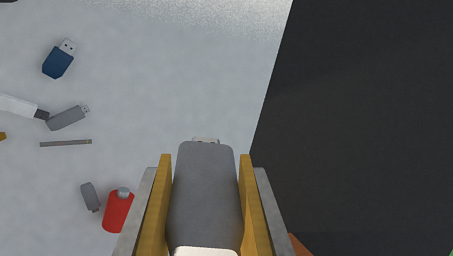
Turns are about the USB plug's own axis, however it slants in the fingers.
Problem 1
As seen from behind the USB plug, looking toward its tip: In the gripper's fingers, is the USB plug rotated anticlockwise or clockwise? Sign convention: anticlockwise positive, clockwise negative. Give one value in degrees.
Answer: -6

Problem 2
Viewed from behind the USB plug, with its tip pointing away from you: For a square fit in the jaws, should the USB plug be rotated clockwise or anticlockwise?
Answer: Anticlockwise
